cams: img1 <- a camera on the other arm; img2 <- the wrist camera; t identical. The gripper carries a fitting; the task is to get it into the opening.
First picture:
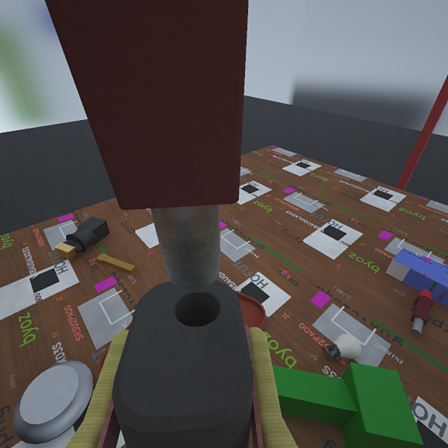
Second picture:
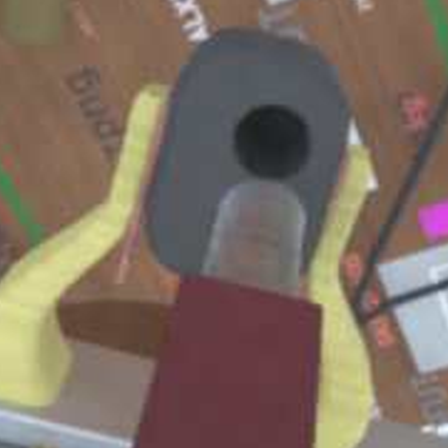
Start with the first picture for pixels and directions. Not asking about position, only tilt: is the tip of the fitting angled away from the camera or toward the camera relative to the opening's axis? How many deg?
17 degrees away

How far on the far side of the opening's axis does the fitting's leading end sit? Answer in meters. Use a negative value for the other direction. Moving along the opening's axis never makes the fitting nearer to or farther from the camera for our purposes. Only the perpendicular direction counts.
-0.0047

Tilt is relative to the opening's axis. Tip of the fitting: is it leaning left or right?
Right.
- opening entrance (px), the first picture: (197, 307)
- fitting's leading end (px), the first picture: (193, 267)
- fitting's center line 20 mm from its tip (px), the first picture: (181, 178)
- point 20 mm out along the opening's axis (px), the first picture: (192, 230)
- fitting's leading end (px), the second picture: (262, 213)
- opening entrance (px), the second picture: (272, 143)
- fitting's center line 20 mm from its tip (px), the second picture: (240, 332)
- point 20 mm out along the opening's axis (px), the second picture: (271, 192)
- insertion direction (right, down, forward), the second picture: [-0.03, -0.31, 0.95]
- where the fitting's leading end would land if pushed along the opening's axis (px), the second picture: (264, 176)
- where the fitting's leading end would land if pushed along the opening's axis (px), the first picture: (197, 323)
